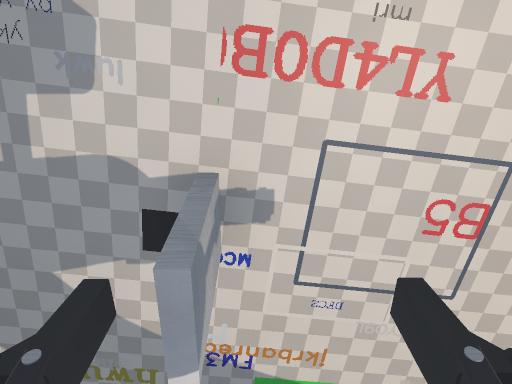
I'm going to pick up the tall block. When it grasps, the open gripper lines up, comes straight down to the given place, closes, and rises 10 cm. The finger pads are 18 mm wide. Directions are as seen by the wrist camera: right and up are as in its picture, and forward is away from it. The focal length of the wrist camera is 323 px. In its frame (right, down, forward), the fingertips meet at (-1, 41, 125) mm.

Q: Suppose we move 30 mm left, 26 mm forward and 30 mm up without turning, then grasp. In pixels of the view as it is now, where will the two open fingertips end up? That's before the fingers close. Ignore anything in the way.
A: (72, 214) and (305, 213)

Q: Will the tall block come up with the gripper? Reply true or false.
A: true
